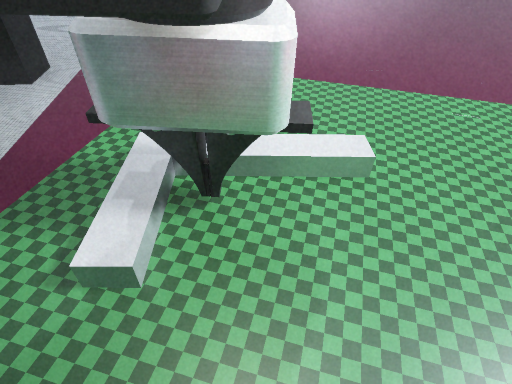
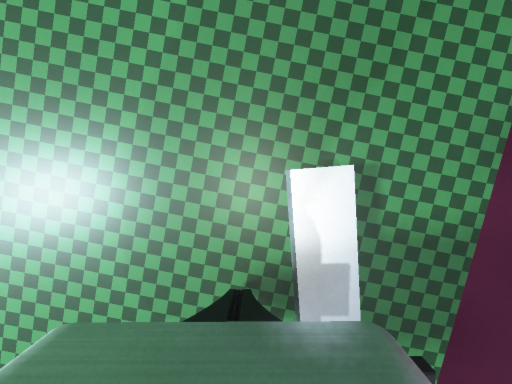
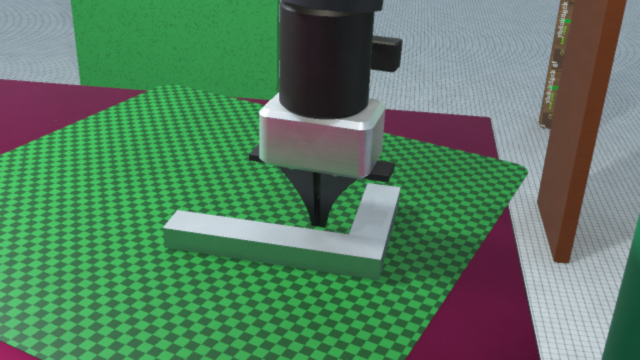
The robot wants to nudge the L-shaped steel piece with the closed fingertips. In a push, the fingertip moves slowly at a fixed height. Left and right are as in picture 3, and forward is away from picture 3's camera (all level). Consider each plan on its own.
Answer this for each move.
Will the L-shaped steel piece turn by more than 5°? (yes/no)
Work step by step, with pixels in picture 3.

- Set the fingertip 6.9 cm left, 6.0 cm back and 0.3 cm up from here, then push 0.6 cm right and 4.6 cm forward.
Center of mass: (311, 234)
Path: (223, 260) to (237, 228)
Looking along the push, its line passes 5.8 cm left of the center of mass.
Pushing on the left turns it clockwise.
Answer: yes

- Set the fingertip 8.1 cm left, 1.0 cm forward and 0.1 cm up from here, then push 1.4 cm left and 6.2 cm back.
Center of mass: (311, 234)
Path: (218, 215) to (189, 256)
Looking along the push, its line passes 7.9 cm right of the center of mass.
Pushing on the right turns it counterclockwise.
Answer: yes

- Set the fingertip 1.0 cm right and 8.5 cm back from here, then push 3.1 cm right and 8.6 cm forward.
Center of mass: (311, 234)
Path: (333, 287) to (370, 226)
Looking along the push, its line passes 3.8 cm right of the center of mass.
Pushing on the right turns it counterclockwise.
Answer: yes

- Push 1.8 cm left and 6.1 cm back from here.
Center of mass: (311, 234)
Path: (319, 225) to (294, 267)
Looking along the push, its line passes 0.1 cm left of the center of mass.
That leaves almost no lever to turn it.
Answer: no

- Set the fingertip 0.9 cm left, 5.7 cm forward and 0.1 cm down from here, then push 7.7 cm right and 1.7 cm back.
Center of mass: (311, 234)
Path: (309, 192) to (399, 204)
Looking along the push, its line passes 7.4 cm left of the center of mass.
Pushing on the left turns it clockwise.
Answer: yes

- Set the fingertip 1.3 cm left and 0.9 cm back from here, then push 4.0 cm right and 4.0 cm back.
Center of mass: (311, 234)
Path: (301, 230) to (354, 259)
Looking along the push, its line passes 0.2 cm left of the center of mass.
The fingertip meets that side 57° from head-on, so it slides along it, and the force ends up left of the center of mass.
That turns it clockwise.
Answer: yes
